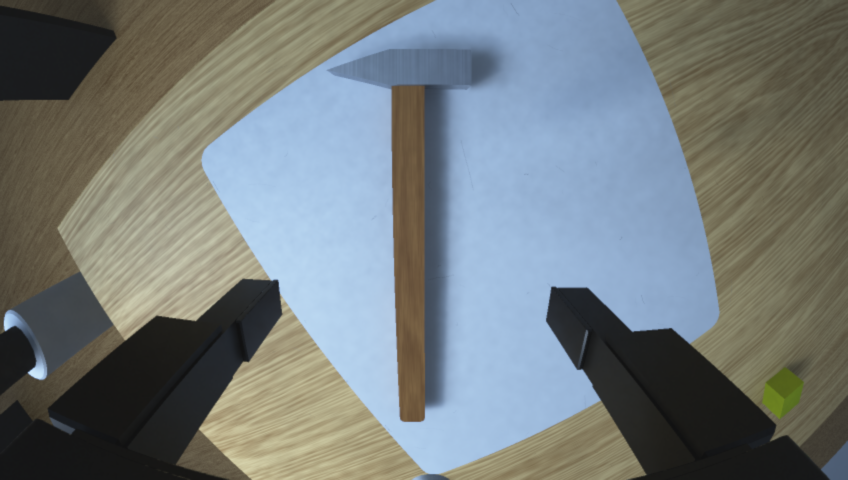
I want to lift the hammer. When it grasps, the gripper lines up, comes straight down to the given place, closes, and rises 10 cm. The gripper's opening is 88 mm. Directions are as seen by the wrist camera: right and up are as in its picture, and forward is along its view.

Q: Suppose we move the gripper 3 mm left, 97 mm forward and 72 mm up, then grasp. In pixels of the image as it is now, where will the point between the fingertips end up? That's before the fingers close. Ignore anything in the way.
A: [412, 149]

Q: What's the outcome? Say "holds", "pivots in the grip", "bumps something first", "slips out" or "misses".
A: holds

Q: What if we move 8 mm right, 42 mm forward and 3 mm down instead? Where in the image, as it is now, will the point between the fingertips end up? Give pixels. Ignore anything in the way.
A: [435, 292]

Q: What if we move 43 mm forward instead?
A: [416, 286]

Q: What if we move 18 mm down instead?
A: [414, 358]

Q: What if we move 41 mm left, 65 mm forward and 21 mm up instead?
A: [333, 238]

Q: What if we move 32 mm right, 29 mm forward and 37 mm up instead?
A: [498, 196]

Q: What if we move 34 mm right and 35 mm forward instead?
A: [498, 288]

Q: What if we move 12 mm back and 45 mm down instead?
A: [414, 446]
